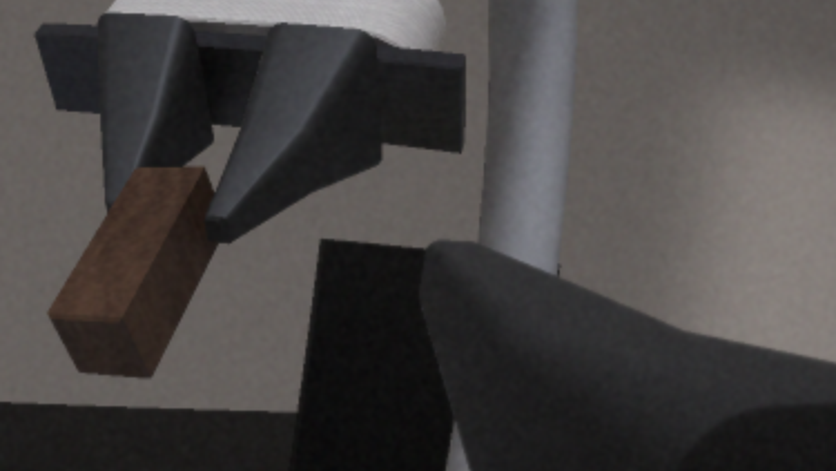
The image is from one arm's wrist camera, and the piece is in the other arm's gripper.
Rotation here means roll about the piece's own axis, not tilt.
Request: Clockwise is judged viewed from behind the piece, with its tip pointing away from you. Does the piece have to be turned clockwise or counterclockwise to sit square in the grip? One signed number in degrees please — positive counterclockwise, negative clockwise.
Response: 9
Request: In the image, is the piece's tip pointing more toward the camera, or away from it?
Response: toward
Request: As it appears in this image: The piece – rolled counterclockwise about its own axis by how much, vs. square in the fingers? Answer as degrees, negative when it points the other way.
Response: 9
